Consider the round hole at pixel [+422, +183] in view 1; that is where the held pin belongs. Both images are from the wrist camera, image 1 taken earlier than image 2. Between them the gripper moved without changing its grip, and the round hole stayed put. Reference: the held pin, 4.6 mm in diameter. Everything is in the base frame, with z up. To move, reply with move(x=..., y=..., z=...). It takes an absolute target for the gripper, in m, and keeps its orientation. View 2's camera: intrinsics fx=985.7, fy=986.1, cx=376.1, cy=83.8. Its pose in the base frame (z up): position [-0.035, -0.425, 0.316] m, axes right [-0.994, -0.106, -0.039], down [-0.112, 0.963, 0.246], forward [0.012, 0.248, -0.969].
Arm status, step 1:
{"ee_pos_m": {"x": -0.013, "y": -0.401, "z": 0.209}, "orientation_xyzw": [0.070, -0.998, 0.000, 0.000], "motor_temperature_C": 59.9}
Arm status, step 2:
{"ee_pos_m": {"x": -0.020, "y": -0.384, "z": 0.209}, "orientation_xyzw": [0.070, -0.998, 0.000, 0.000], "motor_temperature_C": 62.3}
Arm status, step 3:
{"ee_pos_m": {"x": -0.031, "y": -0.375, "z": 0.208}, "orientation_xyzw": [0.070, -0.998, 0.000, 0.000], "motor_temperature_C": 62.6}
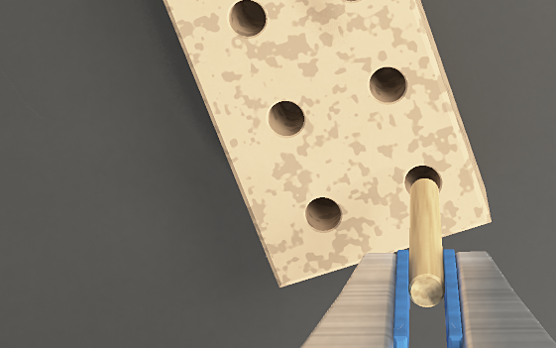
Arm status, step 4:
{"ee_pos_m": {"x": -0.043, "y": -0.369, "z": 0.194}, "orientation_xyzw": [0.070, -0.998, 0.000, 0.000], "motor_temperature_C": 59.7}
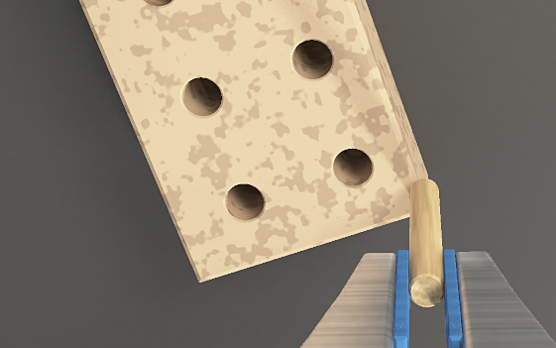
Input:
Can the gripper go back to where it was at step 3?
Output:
move(x=-0.031, y=-0.375, z=0.208)
